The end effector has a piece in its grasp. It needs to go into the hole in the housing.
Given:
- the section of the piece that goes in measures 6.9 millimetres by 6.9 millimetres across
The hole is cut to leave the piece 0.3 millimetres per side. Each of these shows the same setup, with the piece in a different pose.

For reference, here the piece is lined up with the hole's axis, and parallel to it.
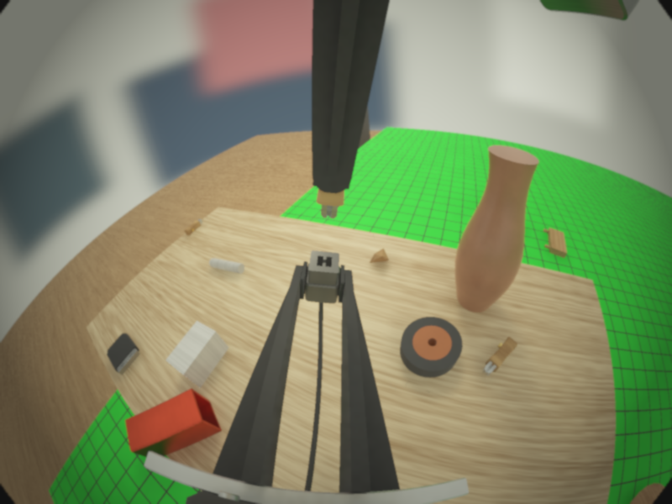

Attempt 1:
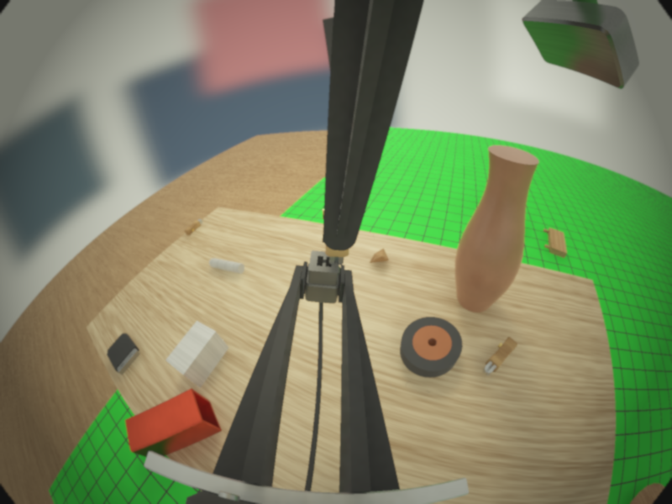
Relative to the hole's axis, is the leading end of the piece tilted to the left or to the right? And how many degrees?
right, 2°

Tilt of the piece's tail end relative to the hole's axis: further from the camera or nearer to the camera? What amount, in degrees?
0°

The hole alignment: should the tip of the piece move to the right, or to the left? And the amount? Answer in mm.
left, 6.0 mm

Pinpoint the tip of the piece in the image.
(336, 261)

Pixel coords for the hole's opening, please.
(324, 261)

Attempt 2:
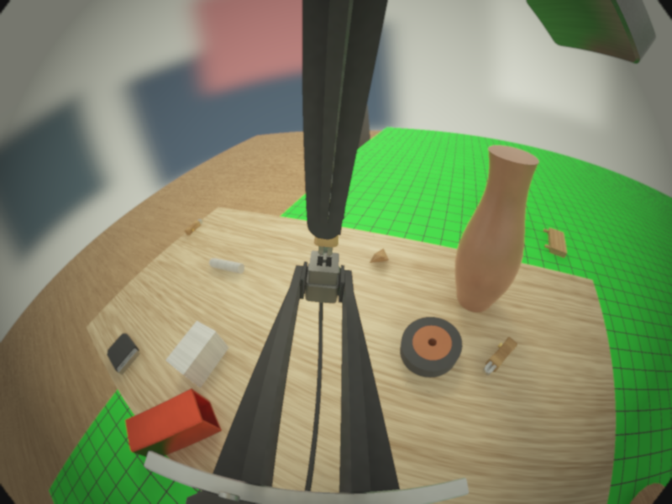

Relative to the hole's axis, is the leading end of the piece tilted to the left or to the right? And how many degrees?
0°

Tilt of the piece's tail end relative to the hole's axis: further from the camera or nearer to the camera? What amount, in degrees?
0°

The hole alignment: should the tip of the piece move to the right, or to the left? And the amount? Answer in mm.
0.0 mm

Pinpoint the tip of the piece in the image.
(325, 252)

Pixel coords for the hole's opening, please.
(324, 261)

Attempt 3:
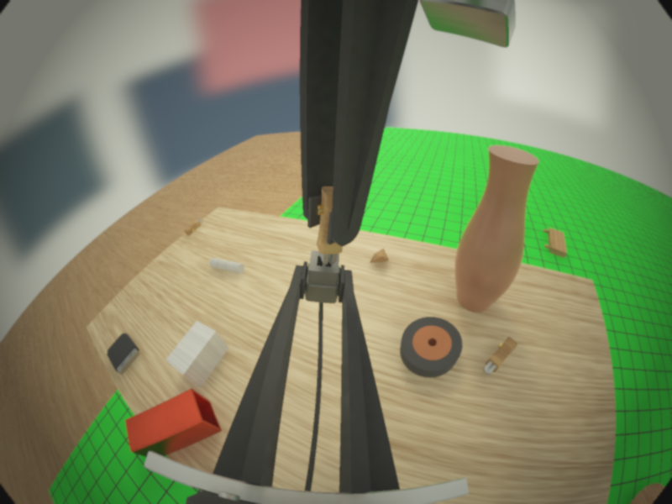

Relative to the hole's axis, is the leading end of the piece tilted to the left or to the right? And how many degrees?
left, 1°

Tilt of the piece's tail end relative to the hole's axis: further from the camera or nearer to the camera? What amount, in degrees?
further, 8°

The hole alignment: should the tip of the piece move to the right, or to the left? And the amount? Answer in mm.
left, 1.6 mm

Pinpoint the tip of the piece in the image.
(327, 261)

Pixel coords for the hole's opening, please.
(324, 261)

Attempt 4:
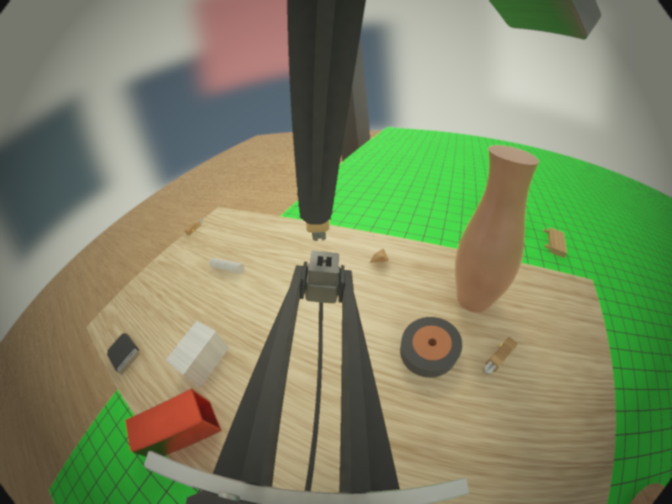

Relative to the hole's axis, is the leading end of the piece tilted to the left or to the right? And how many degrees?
right, 9°

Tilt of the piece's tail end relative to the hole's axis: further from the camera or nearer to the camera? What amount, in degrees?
nearer, 2°

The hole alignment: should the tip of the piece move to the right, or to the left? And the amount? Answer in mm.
right, 3.4 mm

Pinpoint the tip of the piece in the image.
(319, 237)

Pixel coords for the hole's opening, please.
(324, 261)

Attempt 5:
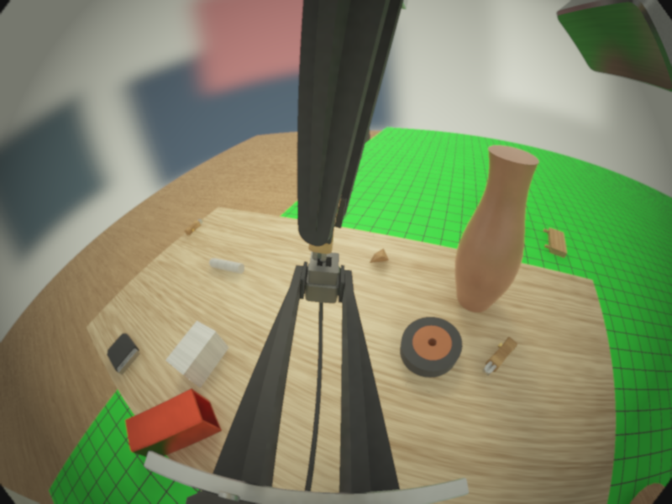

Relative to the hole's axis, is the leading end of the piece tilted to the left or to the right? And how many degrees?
left, 2°

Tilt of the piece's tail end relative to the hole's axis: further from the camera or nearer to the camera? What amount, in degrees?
nearer, 1°

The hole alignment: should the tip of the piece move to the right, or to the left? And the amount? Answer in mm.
right, 2.7 mm

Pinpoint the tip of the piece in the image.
(319, 257)

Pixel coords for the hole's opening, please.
(324, 261)

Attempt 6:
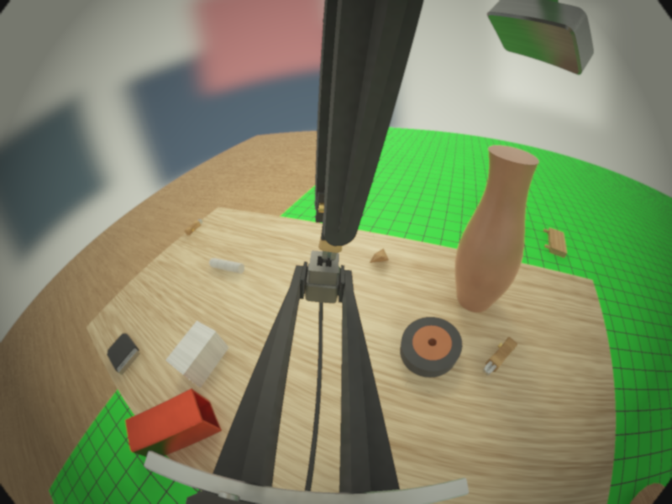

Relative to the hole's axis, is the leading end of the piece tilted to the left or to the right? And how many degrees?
left, 2°

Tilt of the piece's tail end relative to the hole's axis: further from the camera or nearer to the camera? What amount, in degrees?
0°

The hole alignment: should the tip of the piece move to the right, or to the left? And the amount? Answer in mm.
left, 2.0 mm

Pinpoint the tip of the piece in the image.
(328, 257)

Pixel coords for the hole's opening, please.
(324, 261)

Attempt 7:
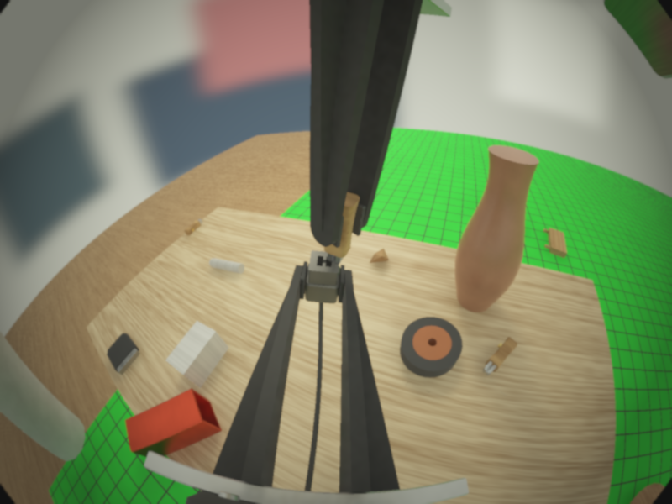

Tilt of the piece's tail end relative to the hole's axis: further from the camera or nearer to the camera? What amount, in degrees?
nearer, 2°

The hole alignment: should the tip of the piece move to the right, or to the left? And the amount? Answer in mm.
left, 5.7 mm

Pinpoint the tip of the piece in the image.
(335, 259)

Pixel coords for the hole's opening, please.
(324, 261)
